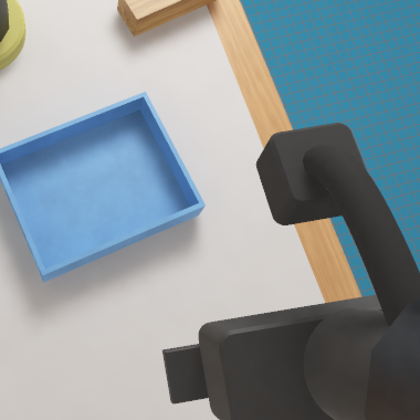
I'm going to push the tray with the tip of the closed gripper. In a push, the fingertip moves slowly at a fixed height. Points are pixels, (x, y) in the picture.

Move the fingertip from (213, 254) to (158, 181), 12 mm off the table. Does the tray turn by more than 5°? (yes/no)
yes
